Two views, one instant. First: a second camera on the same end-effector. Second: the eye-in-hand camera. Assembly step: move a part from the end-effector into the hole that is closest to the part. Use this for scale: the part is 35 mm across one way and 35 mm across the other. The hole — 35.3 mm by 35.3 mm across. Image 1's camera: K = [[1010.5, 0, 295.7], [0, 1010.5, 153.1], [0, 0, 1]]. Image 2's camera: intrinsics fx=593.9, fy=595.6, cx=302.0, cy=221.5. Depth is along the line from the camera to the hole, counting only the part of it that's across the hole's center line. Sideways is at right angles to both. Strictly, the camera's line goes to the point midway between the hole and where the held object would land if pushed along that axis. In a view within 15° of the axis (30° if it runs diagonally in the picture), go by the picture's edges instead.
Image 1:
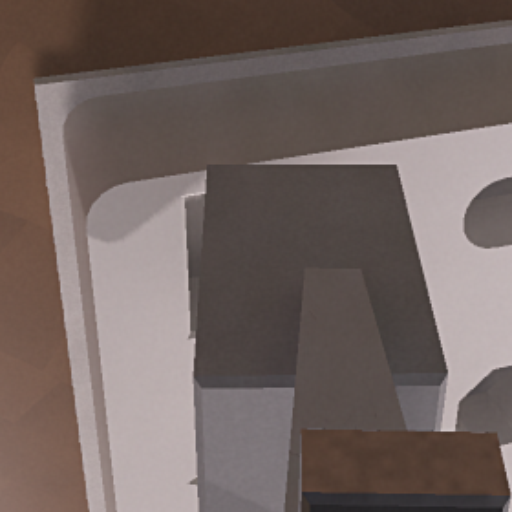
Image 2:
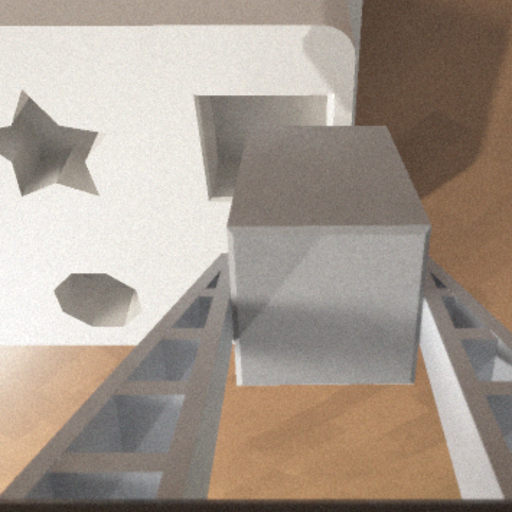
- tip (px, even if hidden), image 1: (299, 238)
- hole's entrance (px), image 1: (270, 255)
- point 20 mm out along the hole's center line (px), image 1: (299, 314)
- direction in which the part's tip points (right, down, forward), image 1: [-0.04, -0.51, 0.86]
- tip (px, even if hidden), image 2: (316, 187)
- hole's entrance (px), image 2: (266, 151)
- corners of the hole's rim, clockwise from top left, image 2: (197, 97), (330, 96), (327, 198), (211, 199)
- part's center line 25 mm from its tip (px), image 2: (320, 230)
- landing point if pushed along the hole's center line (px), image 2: (315, 155)
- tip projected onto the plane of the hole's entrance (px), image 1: (277, 199)

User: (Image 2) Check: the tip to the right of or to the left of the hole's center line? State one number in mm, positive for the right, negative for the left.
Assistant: 14.1

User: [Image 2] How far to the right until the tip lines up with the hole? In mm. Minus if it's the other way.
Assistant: -14.1

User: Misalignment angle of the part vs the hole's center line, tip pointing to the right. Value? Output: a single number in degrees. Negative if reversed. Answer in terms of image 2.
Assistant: 0

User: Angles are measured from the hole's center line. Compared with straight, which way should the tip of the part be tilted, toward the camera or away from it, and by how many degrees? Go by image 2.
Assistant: Toward the camera, 16°

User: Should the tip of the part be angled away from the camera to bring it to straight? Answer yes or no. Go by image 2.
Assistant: no

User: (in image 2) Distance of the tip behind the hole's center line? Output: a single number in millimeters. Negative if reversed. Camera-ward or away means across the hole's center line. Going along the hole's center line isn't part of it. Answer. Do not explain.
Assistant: 1.1

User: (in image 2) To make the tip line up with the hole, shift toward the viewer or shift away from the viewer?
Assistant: toward
